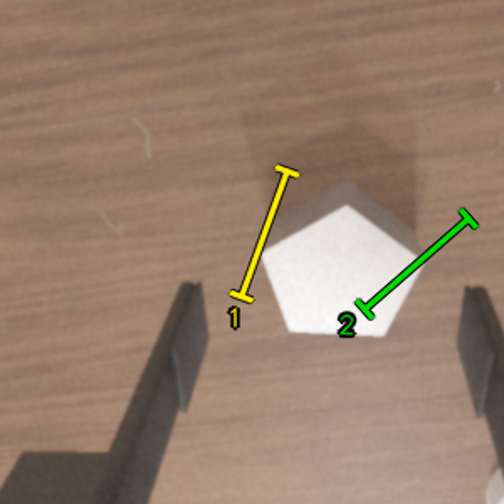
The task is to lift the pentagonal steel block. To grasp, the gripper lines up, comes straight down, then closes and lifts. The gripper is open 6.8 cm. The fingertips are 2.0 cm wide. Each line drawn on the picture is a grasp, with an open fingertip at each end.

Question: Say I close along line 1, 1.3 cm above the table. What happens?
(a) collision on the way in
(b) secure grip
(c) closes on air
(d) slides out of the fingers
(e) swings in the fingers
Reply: d
